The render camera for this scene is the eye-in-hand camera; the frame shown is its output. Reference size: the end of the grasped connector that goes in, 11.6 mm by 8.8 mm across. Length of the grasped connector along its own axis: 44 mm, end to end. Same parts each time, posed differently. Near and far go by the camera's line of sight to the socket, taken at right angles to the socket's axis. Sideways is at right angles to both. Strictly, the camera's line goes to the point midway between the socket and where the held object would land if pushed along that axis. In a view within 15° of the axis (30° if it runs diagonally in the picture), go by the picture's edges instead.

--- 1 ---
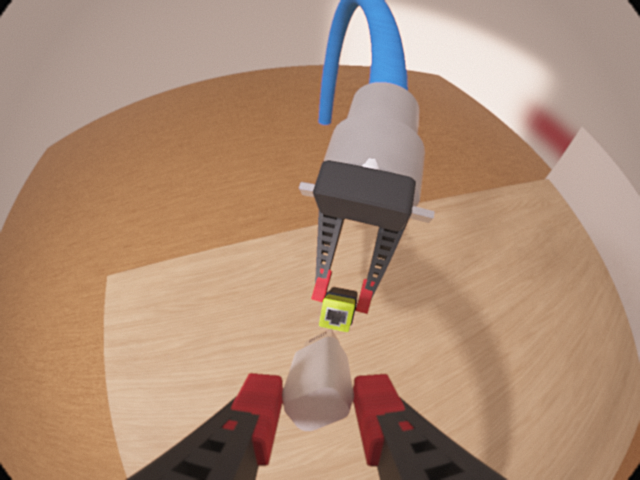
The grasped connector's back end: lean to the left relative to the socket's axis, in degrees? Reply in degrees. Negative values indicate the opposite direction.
-8
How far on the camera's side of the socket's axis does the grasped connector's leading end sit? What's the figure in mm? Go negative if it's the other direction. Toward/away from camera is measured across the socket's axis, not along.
5.5
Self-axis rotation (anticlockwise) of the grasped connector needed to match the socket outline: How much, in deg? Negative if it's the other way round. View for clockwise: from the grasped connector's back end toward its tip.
-40
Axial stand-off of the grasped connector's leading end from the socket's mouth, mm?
59.7 mm

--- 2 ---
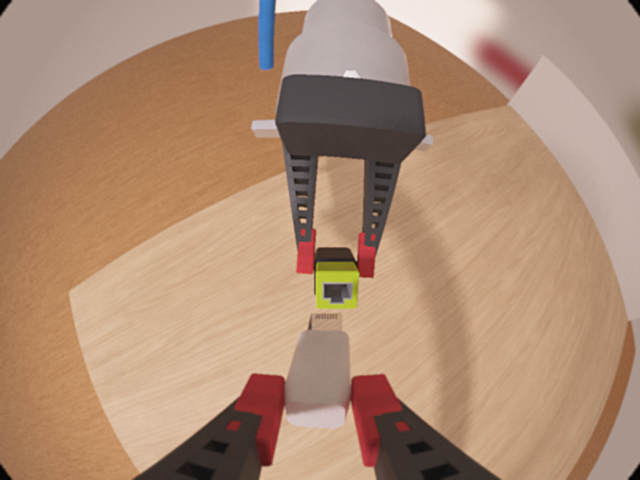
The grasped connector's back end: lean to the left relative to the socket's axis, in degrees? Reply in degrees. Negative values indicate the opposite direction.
5
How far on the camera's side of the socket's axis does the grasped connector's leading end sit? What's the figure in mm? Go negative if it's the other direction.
-1.8
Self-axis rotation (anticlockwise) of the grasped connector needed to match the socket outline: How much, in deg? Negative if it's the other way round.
-2
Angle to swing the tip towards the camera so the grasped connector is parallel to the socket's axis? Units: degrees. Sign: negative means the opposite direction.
-2
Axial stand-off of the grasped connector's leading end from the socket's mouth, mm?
23.5 mm

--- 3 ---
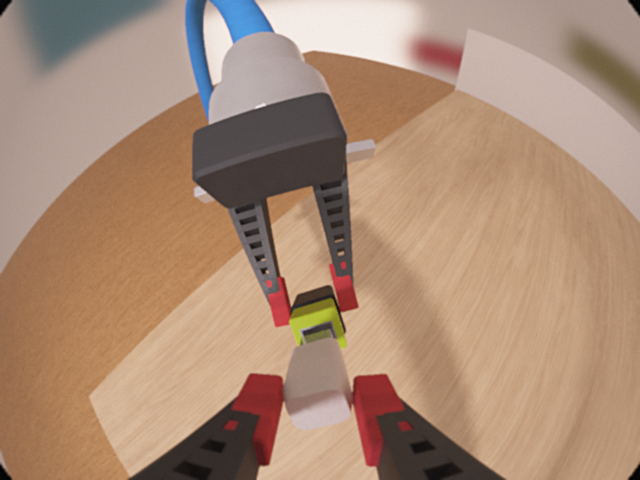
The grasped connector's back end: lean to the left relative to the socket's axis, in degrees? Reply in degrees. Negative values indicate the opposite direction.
0
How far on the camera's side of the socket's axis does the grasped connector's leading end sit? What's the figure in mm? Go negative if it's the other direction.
-0.2
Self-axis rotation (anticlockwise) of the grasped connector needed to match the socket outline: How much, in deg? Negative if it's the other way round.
0
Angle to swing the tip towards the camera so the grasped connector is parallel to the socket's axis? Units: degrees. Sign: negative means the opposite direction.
0
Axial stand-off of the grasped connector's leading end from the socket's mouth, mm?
5.7 mm

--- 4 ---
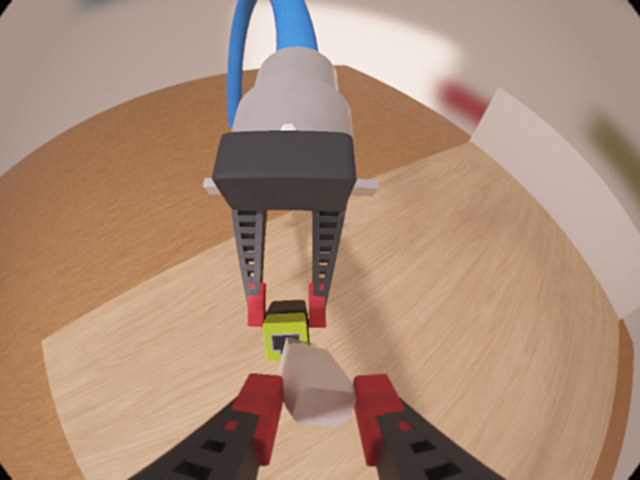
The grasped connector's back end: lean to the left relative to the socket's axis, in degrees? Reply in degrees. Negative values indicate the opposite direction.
-7
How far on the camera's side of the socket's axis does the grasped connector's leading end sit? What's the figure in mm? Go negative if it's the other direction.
4.4
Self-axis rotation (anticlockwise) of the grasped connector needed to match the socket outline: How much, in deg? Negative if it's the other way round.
19
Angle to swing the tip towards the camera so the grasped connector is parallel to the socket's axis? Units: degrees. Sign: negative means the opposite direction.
3
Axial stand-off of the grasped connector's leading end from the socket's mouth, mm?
16.2 mm

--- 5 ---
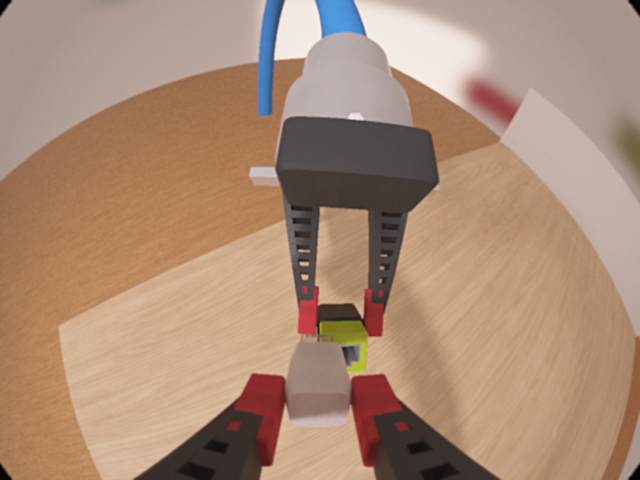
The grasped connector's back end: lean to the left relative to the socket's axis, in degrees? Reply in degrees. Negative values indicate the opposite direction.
-1
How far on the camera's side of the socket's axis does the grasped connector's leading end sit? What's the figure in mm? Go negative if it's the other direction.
9.5
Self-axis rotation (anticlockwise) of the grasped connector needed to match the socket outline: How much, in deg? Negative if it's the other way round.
0
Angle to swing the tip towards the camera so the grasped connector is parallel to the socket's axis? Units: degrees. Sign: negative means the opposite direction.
1
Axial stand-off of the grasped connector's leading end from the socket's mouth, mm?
5.2 mm
